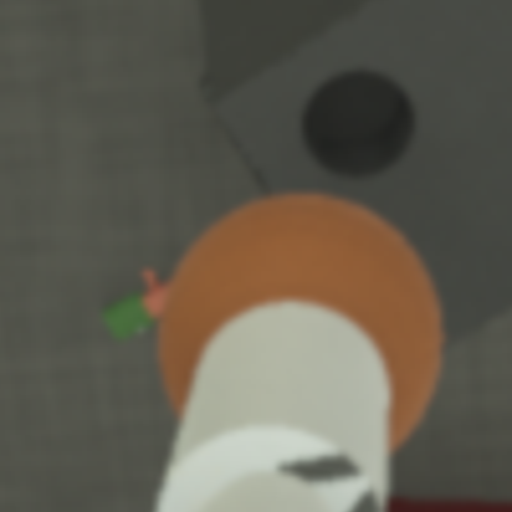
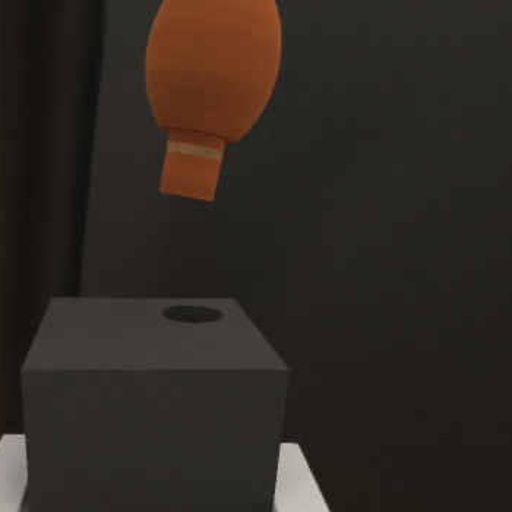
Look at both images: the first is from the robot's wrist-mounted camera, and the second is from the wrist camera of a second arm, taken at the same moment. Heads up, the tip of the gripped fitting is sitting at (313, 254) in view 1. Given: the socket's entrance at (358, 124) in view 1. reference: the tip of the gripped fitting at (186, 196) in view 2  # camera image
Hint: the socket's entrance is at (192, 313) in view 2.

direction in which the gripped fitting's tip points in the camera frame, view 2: [-0.18, 0.94, 0.28]
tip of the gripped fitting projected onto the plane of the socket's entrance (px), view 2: (181, 302)
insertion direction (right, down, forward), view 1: [-0.06, -0.45, 0.89]

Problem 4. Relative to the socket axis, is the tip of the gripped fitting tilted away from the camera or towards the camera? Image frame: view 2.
towards

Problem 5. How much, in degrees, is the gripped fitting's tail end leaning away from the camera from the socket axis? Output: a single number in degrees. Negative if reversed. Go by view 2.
4
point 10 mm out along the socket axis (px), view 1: (370, 163)
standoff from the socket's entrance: 18.4 mm

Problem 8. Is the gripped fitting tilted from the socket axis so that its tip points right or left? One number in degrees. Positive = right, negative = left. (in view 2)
-9

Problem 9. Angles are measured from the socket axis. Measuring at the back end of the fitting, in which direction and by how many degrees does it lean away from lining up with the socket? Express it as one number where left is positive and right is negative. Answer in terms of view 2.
-9°
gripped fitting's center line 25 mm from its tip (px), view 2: (217, 32)

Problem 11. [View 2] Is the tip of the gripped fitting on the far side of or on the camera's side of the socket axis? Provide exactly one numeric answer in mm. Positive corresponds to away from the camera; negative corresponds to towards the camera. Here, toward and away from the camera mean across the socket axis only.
7.2

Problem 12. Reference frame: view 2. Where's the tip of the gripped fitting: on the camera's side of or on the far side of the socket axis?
far side
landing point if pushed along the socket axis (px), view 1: (296, 176)
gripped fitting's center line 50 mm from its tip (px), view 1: (274, 505)

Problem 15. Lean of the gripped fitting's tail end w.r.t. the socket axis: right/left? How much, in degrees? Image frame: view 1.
left, 6°

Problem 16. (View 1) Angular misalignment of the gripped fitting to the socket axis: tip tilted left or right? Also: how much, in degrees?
right, 6°
